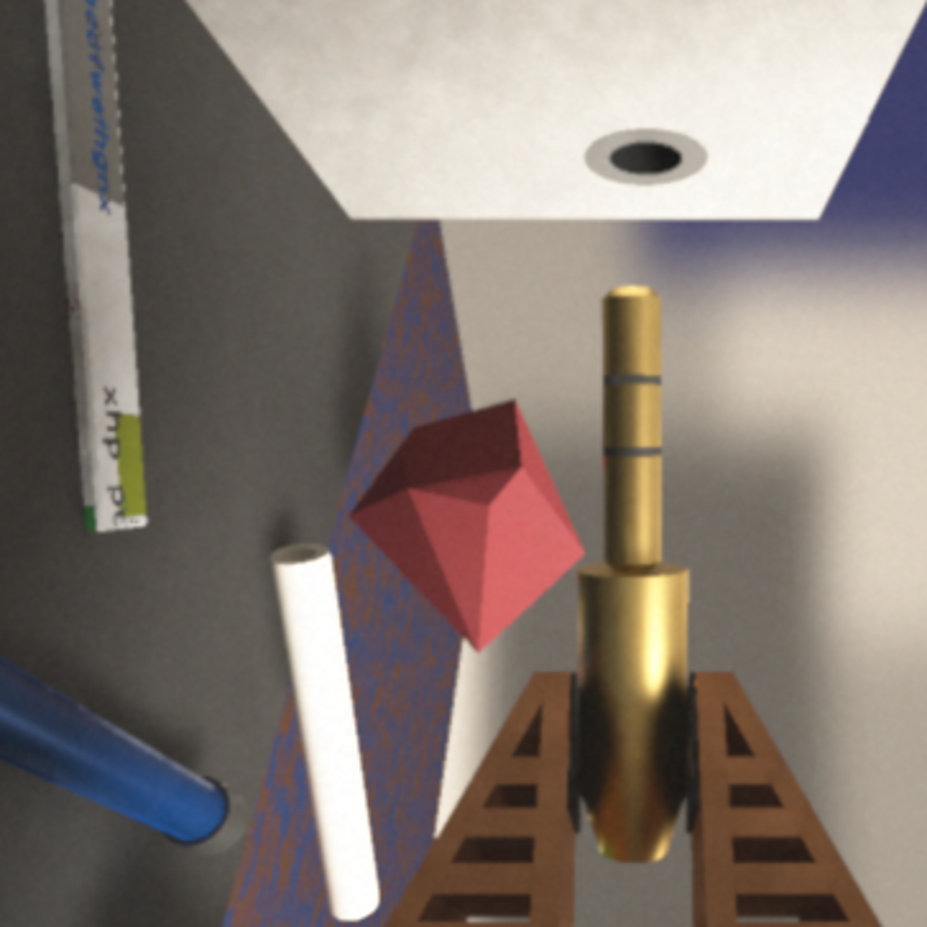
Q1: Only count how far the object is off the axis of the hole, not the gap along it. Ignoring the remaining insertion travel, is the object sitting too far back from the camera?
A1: Yes.
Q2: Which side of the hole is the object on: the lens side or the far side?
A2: the far side
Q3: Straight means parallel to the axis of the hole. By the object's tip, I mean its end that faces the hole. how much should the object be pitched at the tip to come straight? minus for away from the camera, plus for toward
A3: -10°
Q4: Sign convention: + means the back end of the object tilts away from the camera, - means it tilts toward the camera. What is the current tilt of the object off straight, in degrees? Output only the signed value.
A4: +10
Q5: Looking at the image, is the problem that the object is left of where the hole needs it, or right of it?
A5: It's left of it.
